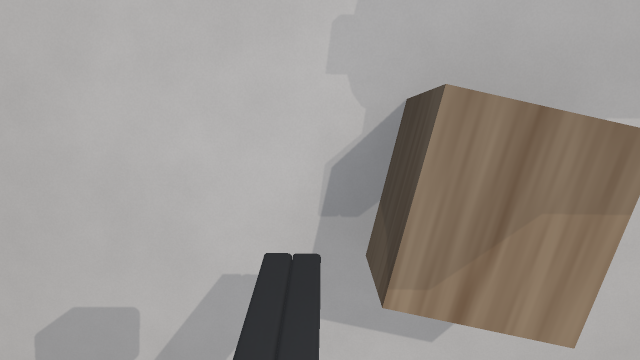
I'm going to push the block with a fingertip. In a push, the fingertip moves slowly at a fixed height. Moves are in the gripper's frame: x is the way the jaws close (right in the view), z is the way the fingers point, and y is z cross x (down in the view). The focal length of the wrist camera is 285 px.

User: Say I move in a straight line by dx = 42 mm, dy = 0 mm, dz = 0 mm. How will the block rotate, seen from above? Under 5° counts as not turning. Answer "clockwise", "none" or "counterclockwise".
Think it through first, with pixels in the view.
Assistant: The push goes from (293, 275) to (423, 278).
In the view, it goes mostly right.
The center of mass is at (480, 208). Projected to the push's height, it's at (499, 218).
The push's line passes below the center of mass.
Pushing right, below the center of mass, turns it counterclockwise.
Answer: counterclockwise

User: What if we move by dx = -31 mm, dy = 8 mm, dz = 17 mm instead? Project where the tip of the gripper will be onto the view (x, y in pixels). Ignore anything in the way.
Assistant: (219, 258)

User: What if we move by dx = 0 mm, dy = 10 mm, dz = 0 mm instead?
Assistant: (294, 297)
